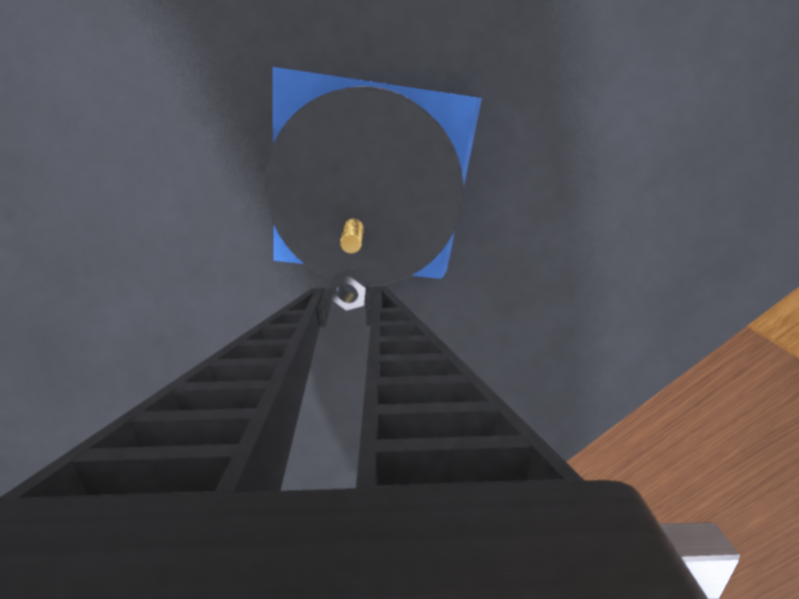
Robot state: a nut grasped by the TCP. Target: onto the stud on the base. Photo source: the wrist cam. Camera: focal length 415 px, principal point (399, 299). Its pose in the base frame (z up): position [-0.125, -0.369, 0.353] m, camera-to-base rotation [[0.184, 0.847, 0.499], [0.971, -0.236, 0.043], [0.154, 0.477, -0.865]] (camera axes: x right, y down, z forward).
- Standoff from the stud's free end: 7.7 mm
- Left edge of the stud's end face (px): (340, 241)
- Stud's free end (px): (350, 243)
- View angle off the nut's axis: 34°
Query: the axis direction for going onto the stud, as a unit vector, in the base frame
[0.04, 0.12, -0.99]
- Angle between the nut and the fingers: 14°
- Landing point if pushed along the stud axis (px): (354, 275)
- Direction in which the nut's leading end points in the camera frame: [0.19, -0.51, 0.84]
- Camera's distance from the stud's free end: 15.8 cm
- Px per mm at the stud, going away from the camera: 2.5
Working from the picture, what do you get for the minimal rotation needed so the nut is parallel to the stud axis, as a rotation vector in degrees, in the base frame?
[-13, -1, -1]
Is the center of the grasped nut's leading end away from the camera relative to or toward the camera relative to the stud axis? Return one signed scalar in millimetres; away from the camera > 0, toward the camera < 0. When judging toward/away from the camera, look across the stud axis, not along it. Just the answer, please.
12.7
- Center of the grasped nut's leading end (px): (352, 284)
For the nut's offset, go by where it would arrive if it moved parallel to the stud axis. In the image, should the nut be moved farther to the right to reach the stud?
No
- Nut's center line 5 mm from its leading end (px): (348, 291)
